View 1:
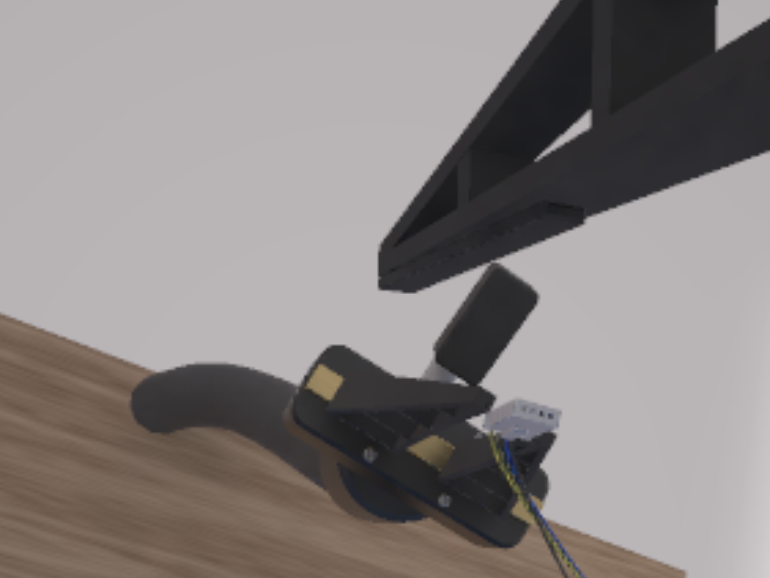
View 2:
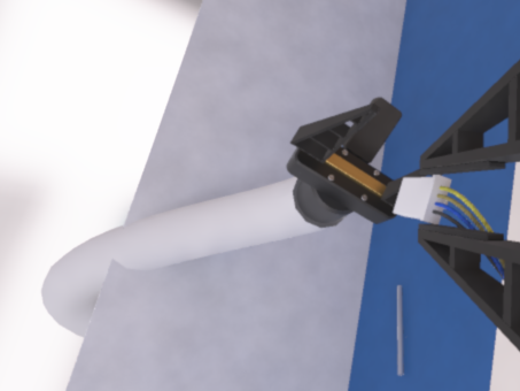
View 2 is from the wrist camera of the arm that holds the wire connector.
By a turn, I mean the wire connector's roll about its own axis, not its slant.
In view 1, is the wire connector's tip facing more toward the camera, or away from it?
Toward
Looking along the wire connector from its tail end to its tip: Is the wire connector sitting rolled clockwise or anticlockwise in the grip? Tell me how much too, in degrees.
16° clockwise
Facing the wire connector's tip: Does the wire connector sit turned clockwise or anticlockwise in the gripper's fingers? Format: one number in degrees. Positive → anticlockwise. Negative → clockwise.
16
